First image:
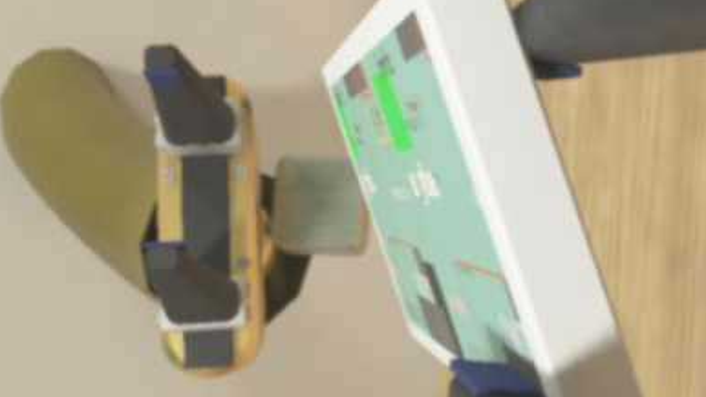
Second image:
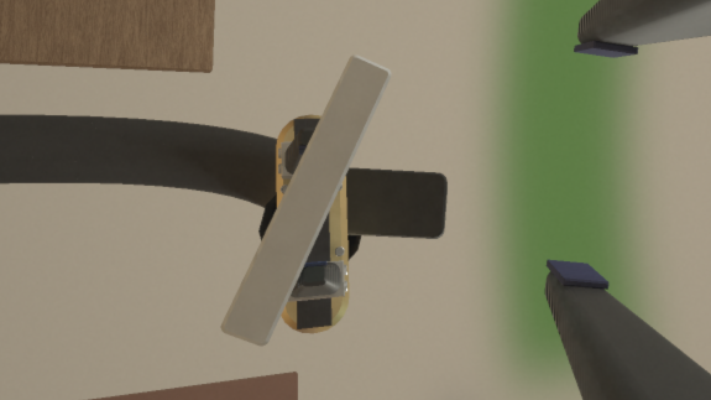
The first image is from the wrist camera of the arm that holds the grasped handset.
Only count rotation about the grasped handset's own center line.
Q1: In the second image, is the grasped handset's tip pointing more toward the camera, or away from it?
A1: toward
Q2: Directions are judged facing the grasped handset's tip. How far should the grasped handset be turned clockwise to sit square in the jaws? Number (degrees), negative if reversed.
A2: -26
